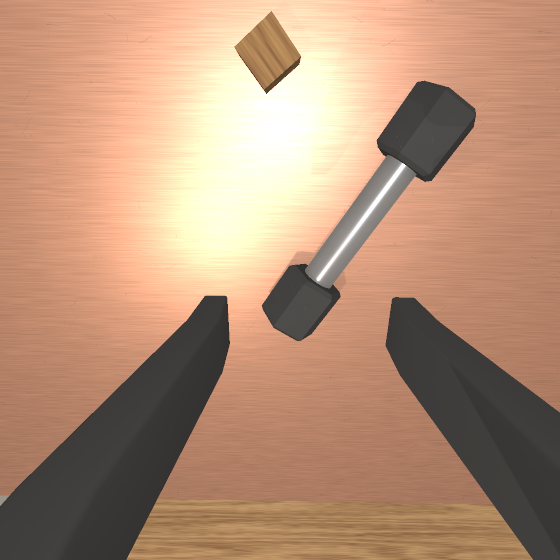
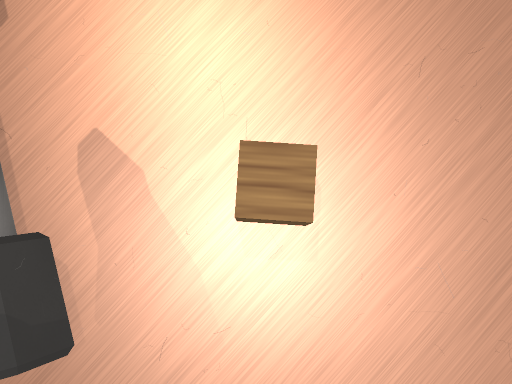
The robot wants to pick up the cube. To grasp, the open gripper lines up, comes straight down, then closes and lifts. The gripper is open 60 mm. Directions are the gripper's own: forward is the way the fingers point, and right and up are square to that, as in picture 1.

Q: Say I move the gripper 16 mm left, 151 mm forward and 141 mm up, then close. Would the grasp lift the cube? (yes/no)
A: no

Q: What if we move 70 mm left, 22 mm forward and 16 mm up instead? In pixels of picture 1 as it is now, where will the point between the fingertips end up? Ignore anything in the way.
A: [138, 261]

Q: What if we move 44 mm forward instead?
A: [302, 278]

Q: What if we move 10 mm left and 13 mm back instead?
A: [281, 340]

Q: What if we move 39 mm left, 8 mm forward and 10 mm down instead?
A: [209, 333]
